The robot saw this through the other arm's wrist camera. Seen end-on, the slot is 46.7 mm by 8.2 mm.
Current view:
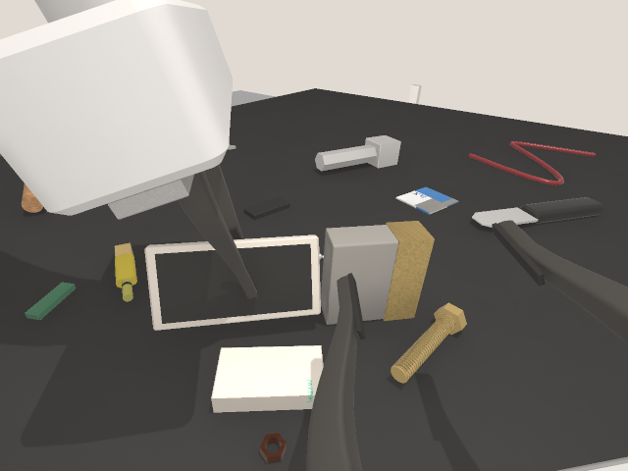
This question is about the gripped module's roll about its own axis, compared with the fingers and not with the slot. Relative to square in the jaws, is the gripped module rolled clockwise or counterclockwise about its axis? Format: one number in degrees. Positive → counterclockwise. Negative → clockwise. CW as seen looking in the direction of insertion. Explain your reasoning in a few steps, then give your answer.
Across its tip, its midline runs from (318, 237) to (320, 310)
Square in the fingers, that would run from (321, 242) to (317, 302)
So it's rolled about 22° counterclockwise
Final answer: 22
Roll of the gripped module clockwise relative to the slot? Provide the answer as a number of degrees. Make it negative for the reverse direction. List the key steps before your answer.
Across its tip, its midline runs from (318, 237) to (320, 310)
Matched to the slot, that would run from (321, 242) to (317, 302)
So it's rolled about 22° counterclockwise
Final answer: -22
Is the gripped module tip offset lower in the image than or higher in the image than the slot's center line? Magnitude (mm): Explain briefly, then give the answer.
Tip at (319, 274), slot at (326, 278)
Gap along the axis ≈ 4.6 mm
Pushed straight in, it lands at (326, 273)
Its miss has a component of 4.3 px up in the image
Scale that way ≈ 1.72 px/mm
Offset = 4.3 / 1.72 = 2.5 mm
Final answer: Higher, 2.5 mm
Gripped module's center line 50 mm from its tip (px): (230, 281)
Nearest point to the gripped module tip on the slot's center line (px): (318, 278)
